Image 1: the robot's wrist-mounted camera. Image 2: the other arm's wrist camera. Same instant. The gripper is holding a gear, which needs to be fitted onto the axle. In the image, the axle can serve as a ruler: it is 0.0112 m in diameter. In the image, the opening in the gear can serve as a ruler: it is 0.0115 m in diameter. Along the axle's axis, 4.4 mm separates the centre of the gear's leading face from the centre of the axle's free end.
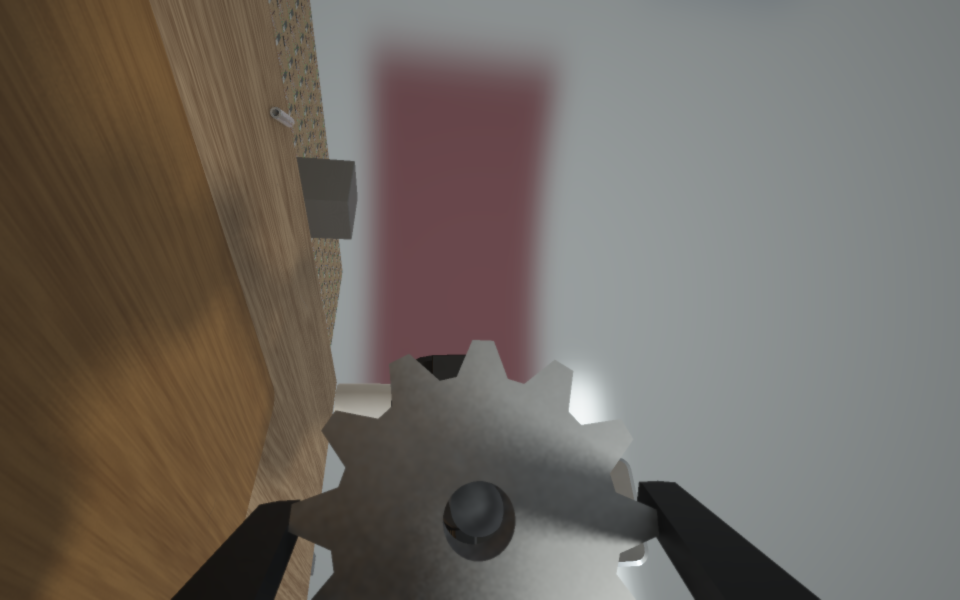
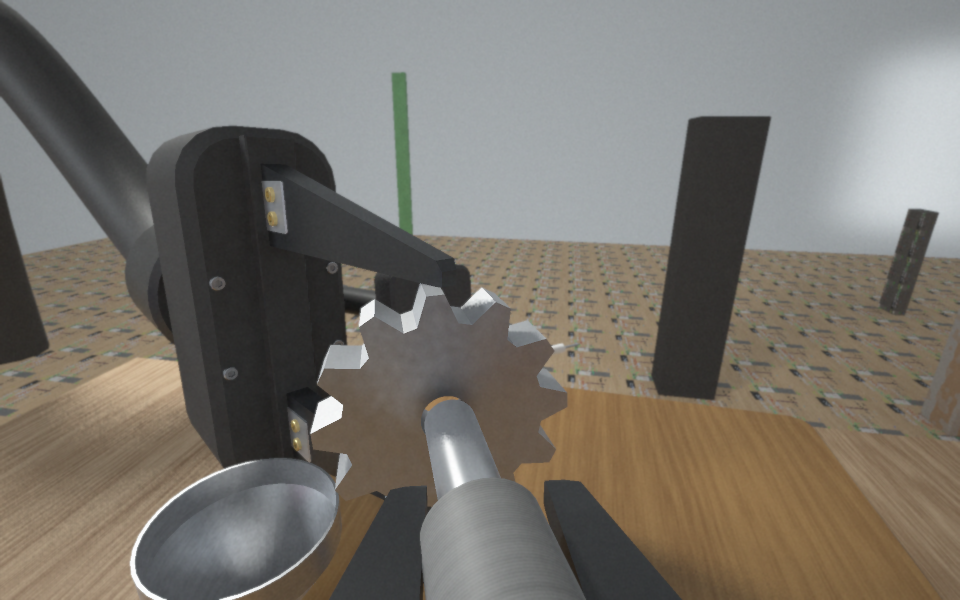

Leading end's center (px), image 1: (472, 509)
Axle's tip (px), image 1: (478, 505)
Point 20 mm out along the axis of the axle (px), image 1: (489, 519)
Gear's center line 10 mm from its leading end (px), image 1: (477, 516)
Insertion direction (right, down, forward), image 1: [-0.09, 0.32, 0.94]
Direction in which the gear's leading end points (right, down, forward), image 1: [-0.09, 0.32, 0.94]
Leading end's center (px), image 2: (446, 419)
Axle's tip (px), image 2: (450, 423)
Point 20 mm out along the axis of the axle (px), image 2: (438, 384)
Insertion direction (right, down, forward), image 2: [0.21, 0.25, -0.95]
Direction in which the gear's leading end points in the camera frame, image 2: [0.21, 0.25, -0.95]
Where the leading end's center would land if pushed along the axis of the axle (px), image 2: (449, 429)
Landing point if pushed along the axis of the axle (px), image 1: (471, 507)
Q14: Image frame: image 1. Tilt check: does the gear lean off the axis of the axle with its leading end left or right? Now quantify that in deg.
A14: 0°
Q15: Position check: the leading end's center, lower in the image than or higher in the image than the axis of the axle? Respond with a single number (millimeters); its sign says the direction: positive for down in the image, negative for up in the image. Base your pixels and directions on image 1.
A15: 0
